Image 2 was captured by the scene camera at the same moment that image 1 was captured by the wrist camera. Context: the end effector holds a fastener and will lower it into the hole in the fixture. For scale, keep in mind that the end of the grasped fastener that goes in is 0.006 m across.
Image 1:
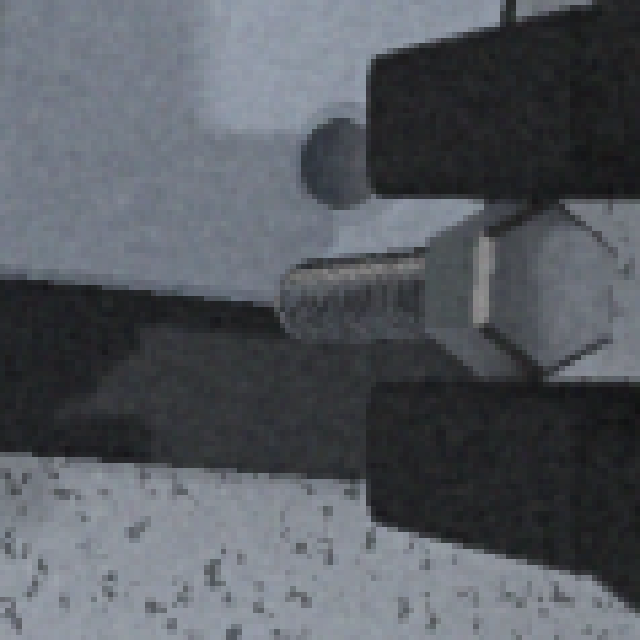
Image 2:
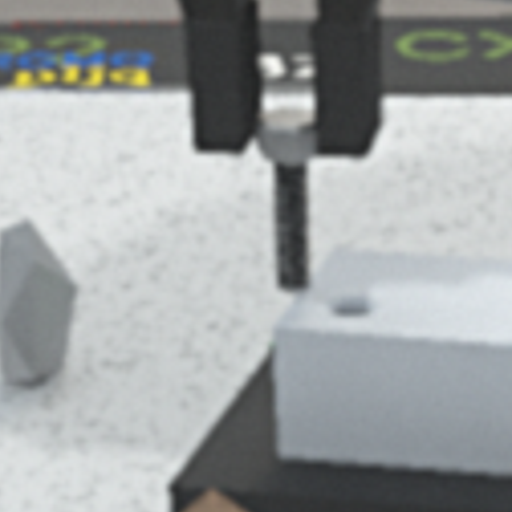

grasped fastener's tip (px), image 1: (310, 300)
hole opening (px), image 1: (349, 163)
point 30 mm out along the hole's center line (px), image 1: (587, 130)
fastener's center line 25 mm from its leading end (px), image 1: (517, 289)
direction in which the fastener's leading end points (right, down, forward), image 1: [-0.32, 0.04, 0.95]
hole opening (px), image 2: (351, 306)
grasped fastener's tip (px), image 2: (293, 286)
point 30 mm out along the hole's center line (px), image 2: (344, 122)
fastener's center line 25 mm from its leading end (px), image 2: (289, 136)
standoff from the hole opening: 1.7 mm
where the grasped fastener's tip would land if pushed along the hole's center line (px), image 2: (294, 296)
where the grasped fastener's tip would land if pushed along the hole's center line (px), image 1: (300, 300)

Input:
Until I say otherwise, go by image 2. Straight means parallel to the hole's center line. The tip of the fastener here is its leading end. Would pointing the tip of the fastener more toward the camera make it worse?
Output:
No

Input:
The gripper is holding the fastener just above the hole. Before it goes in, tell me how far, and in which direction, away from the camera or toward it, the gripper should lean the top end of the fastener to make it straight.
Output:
3 degrees, away from the camera

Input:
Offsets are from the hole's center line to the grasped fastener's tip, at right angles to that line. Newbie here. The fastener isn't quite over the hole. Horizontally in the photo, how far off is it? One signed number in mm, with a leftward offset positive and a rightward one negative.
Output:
+9.2 mm

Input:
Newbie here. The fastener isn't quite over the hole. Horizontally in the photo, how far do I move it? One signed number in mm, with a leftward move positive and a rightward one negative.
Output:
-9.2 mm

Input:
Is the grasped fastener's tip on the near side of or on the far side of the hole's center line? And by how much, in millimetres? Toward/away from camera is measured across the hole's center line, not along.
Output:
far side, 5.6 mm

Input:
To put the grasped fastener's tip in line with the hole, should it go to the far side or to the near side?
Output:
near side

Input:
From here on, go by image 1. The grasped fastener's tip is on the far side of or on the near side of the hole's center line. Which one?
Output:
near side

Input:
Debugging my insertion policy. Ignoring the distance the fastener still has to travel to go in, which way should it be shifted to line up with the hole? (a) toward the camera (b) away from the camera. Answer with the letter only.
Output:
b
